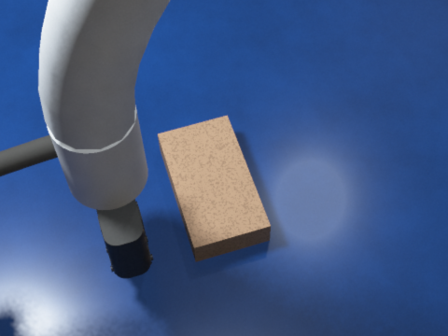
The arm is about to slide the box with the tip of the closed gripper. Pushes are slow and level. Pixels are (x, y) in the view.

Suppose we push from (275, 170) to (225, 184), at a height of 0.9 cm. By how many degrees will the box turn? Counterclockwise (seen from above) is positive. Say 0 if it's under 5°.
0
